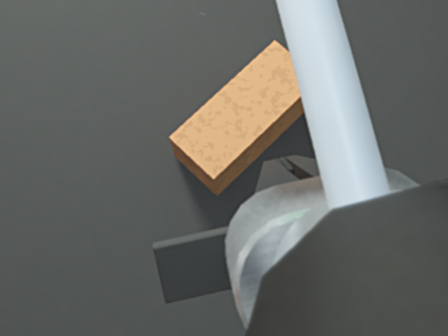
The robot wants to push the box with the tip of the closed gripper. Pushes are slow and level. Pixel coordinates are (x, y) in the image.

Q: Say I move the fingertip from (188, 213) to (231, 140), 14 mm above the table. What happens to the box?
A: It slides along with almost no turn.
